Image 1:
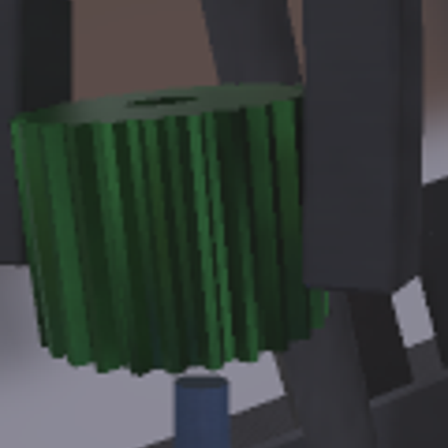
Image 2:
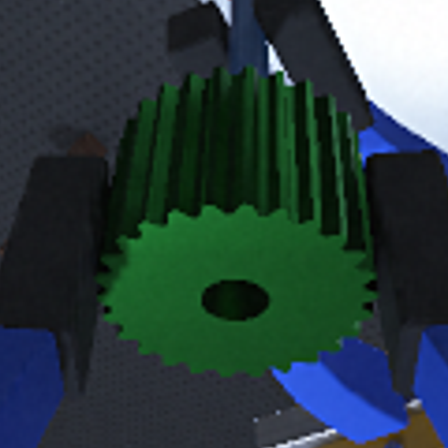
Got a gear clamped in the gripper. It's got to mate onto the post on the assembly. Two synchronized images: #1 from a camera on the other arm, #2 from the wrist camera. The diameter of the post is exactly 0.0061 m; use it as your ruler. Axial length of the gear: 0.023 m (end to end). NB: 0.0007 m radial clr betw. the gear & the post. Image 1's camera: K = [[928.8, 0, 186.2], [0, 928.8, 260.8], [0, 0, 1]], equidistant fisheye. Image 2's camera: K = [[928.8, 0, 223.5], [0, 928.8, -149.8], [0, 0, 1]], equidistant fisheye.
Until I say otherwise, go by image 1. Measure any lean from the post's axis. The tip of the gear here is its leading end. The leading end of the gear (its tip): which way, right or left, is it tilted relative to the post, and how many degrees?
Right, 5.5°
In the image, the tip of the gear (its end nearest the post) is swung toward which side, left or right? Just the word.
right
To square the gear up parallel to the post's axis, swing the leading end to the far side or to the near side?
Near side
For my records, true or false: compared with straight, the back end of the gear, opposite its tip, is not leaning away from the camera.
True
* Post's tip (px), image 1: (201, 381)
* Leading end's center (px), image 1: (183, 319)
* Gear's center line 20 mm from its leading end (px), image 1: (165, 133)
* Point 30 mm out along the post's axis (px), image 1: (203, 101)
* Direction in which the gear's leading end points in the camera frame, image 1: [0.09, 0.96, 0.27]
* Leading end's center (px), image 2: (239, 160)
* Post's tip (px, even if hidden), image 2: (252, 126)
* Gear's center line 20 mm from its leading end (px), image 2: (236, 278)
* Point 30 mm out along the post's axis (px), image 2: (257, 268)
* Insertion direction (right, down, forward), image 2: [0.01, -0.25, 0.97]
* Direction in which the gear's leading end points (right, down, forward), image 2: [0.03, -0.40, 0.92]
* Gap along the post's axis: 7 mm
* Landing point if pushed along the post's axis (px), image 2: (239, 132)
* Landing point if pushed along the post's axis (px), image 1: (183, 381)
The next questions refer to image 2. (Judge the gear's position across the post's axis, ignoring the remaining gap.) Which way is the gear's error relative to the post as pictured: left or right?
Left
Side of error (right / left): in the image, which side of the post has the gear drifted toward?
Left
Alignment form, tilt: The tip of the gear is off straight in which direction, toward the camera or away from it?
The tip is off straight by 9.3° toward the camera.
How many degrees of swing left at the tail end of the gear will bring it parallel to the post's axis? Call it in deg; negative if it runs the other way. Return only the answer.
-1.9
